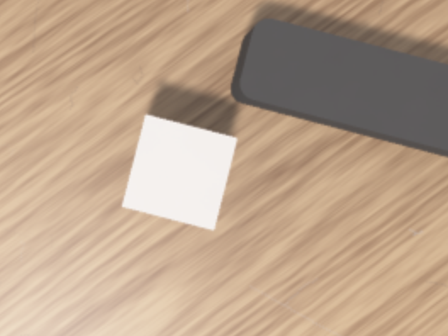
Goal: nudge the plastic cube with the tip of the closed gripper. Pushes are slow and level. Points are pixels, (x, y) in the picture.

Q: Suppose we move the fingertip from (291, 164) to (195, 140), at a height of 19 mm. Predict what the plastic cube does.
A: It slides, and turns counterclockwise by about 25° (seen from above).
